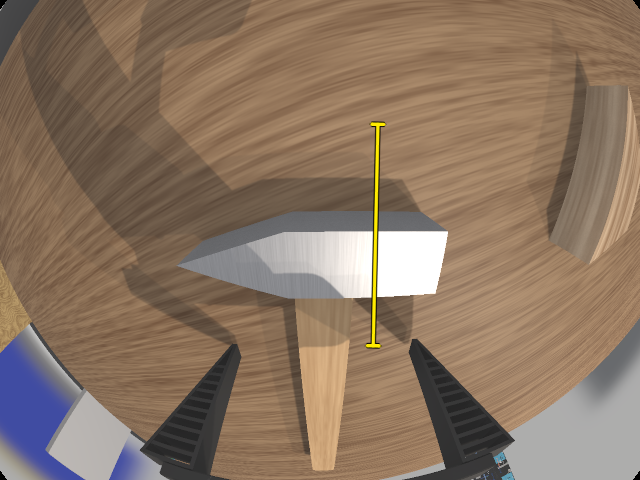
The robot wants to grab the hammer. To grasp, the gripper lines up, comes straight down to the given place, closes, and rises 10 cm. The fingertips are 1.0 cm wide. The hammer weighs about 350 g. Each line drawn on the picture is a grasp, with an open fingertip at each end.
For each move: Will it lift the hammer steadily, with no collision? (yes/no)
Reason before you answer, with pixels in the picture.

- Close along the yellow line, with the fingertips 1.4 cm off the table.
Open fingertips: (377, 124) and (373, 345)
Way in: clear.
The fingers overlap it by 1.0 cm from their tips.
Width at the pads: 2.3 cm
Once gripped, the pads press on it head-on.
Weight: about 350 g
Center of mass: (330, 293), 2.4 cm horizontally from the middle of where it's gripped
The pads can hold that.
Answer: yes
